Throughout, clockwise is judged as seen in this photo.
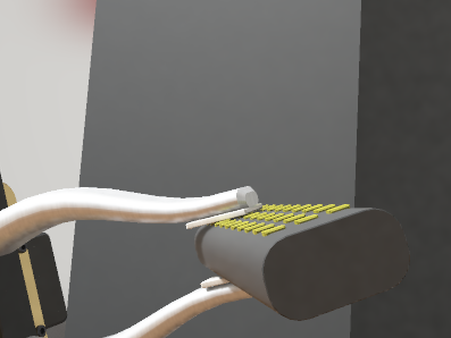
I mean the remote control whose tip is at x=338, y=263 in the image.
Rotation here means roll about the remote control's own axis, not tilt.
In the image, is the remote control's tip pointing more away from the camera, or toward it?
toward
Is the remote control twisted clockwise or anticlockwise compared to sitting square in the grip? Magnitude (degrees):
anticlockwise, 2 degrees
